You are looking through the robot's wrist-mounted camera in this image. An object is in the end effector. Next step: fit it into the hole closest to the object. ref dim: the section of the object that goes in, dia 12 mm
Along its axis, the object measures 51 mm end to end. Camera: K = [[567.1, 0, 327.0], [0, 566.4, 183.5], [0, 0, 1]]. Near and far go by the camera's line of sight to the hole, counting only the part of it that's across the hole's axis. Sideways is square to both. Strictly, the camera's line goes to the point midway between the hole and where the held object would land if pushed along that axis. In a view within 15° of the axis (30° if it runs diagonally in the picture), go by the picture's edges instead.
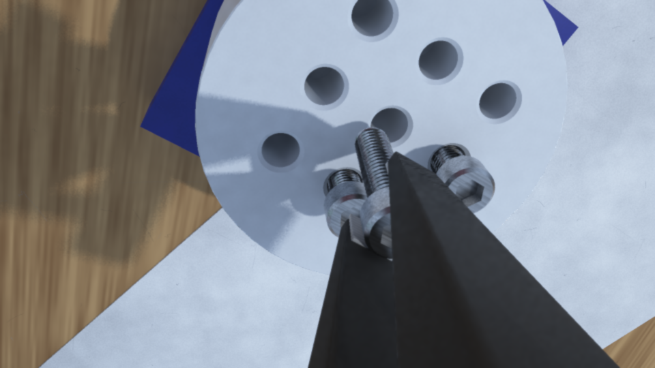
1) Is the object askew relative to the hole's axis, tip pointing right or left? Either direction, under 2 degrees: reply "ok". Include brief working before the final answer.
Tip at (371, 141)
30 mm back along its center line: (385, 190)
If it were straight, that would be at (389, 184)
The difference has a component of 5.7 px left
At about 3.39 px/mm, that's 5.7 / 3.39 = 1.7 mm
Its rear end leans asin(1.7 / 30) = 3° that way, so its tip points right
=> right
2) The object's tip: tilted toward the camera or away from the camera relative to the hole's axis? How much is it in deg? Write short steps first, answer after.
If it were straight, the object would be seen about 27° from end-on
It's seen about 30° from end-on
Its rear end leans 30 - 27 = 3° away from the camera, so its tip points toward the camera
=> toward, 3 degrees
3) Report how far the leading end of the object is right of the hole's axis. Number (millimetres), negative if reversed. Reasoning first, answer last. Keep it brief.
Tip at (371, 141), hole at (390, 127)
Gap along the axis ≈ 6.5 mm
Pushed straight in, it lands at (367, 133)
Its miss has a component of 22.9 px left
Scale that way ≈ 2.87 px/mm
Offset = 22.9 / 2.87 = 8.0 mm
=> -8.0
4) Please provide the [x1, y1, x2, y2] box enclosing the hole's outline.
[371, 109, 409, 144]
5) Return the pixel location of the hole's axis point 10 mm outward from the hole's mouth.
(396, 139)
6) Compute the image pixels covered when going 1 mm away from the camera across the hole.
2.5
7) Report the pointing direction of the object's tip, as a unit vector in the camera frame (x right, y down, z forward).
[-0.08, -0.55, 0.83]
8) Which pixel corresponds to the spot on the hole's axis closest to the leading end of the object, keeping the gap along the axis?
(394, 135)
